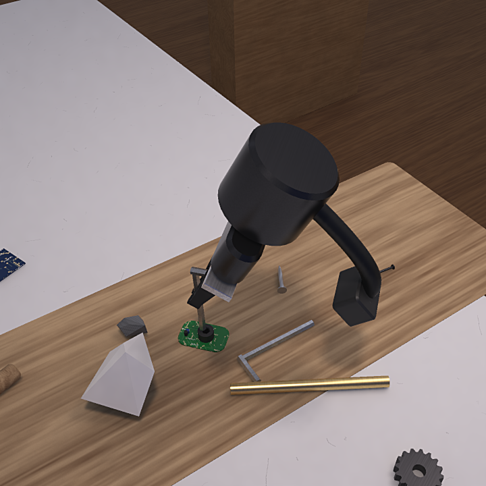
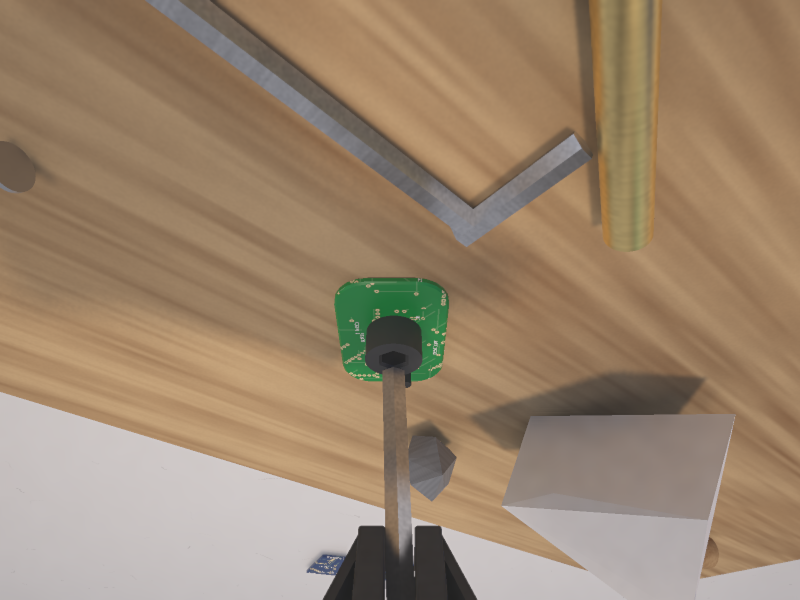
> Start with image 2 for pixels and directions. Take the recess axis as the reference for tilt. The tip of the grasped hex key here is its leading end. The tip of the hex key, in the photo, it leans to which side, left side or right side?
left
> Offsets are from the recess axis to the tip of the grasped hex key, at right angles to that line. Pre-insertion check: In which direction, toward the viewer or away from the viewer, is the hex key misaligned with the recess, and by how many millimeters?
Away from the viewer, 3 mm
